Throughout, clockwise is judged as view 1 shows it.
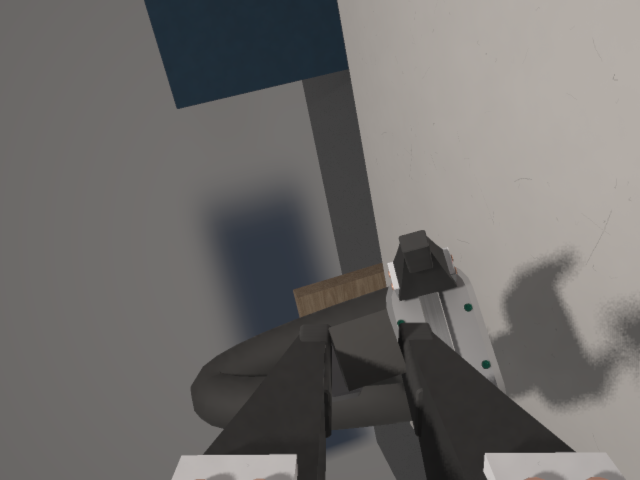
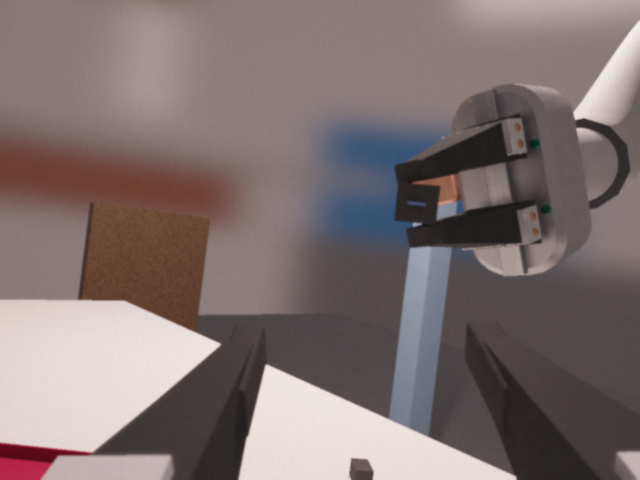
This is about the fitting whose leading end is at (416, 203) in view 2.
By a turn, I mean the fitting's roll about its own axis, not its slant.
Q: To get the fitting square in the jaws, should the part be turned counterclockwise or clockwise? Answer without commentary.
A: clockwise
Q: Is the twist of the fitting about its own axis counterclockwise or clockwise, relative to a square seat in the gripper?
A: counterclockwise
